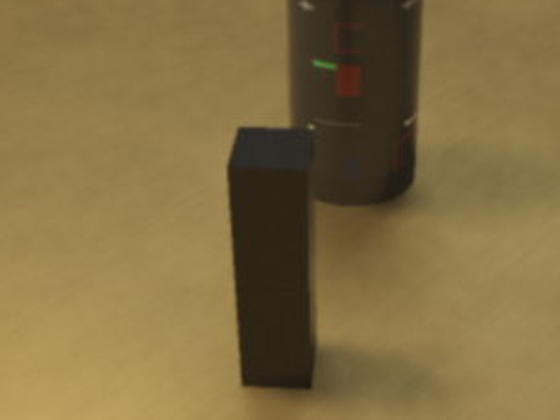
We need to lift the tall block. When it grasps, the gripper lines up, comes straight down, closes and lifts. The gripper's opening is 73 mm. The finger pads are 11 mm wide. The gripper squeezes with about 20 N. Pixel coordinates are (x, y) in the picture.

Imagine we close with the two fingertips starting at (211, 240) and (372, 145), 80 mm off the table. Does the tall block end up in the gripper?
No
